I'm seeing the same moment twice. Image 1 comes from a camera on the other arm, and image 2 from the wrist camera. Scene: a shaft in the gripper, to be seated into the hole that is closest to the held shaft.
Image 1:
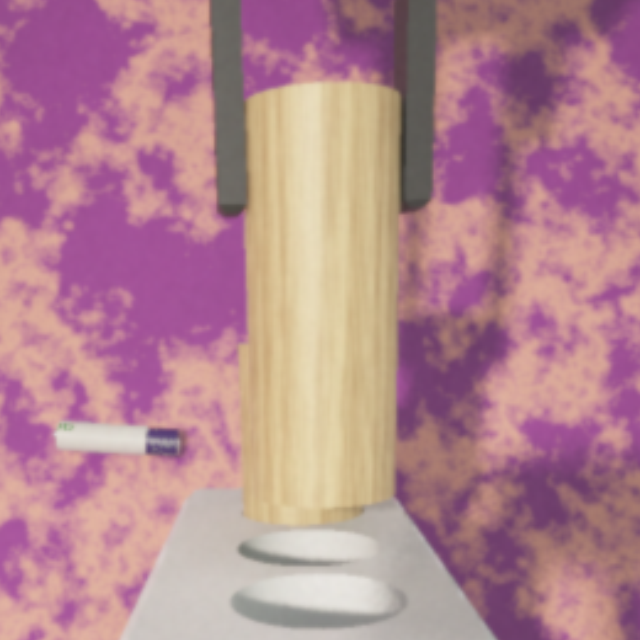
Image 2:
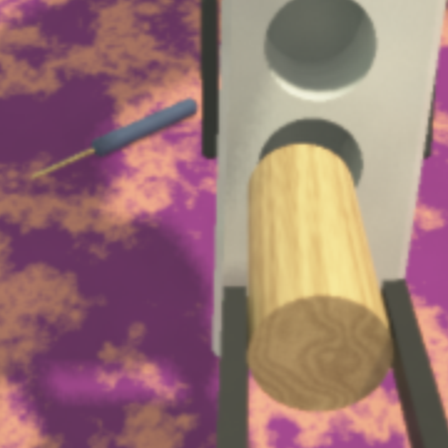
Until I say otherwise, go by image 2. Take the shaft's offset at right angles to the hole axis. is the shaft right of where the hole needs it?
no
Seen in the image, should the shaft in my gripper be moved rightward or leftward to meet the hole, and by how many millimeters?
Rightward, 3 mm
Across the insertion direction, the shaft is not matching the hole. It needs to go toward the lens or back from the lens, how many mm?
Toward the lens, 2 mm.
